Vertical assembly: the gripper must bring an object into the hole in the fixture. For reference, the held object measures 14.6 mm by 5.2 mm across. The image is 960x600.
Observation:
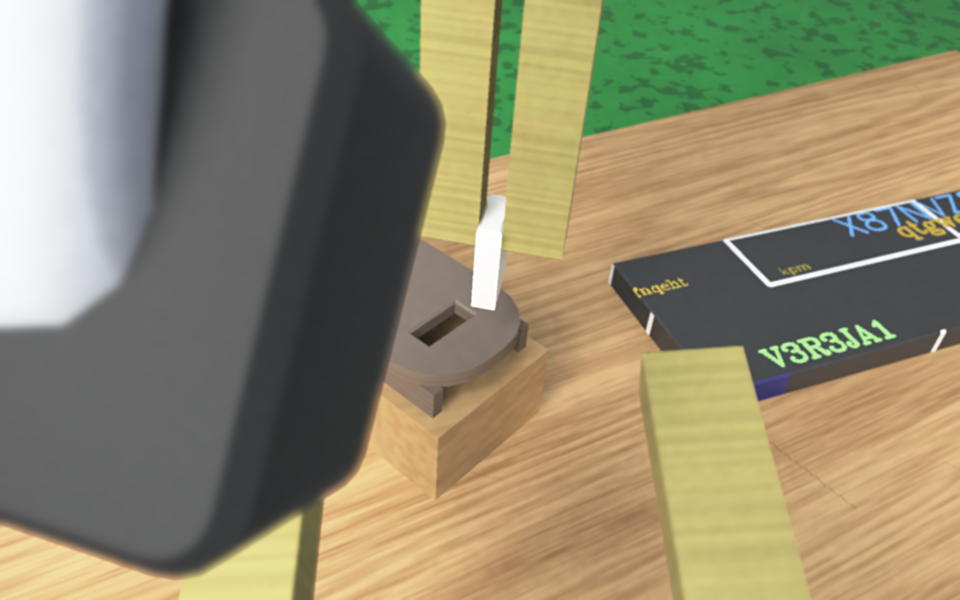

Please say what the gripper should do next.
Turn the object 31 deg clockwise, as seen from its top. Shift the object 10.3 mm left. Then slide it straight in.
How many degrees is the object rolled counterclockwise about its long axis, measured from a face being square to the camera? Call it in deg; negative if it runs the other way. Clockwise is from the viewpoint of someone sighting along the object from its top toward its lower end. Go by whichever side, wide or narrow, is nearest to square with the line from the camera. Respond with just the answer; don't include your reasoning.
-8
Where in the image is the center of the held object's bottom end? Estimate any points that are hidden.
(488, 289)
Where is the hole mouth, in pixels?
(442, 322)
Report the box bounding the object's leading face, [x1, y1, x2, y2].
[474, 270, 502, 309]
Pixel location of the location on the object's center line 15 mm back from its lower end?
(493, 237)
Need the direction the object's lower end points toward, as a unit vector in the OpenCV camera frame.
[-0.06, 0.76, 0.65]
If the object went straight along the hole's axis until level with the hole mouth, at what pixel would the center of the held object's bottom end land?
(485, 325)
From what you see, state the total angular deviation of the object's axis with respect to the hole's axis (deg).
0
